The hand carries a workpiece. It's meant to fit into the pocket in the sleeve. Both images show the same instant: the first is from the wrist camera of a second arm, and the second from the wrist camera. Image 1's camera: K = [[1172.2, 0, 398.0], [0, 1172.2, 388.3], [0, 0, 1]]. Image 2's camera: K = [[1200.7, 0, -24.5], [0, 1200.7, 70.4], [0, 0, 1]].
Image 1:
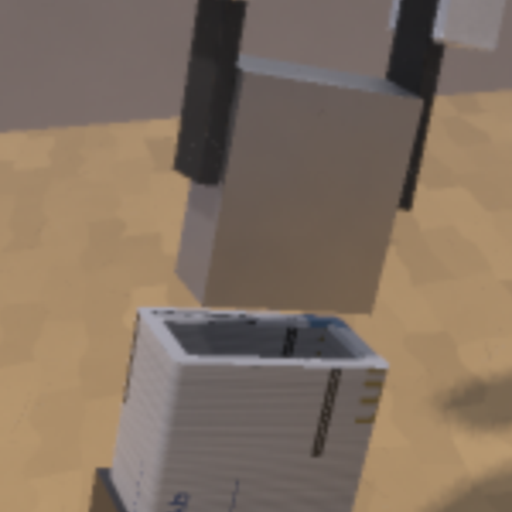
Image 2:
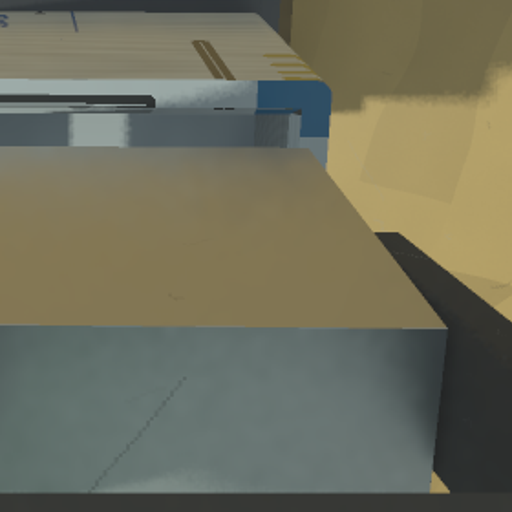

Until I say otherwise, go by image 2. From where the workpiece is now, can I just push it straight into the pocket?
Yes. It's lined up and straight, so push it straight in.
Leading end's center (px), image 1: (274, 294)
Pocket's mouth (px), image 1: (264, 337)
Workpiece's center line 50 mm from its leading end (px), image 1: (313, 103)
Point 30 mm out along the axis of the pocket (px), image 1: (286, 229)
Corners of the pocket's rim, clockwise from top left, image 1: (163, 316), (328, 323), (363, 358), (191, 353)
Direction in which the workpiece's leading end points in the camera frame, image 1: [-0.23, 0.90, 0.38]
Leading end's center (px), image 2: (144, 217)
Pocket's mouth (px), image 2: (134, 186)
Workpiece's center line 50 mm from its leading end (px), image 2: (196, 390)
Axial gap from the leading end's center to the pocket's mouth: 12.3 mm
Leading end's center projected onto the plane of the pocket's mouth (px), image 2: (135, 188)
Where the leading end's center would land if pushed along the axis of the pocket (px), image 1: (265, 337)
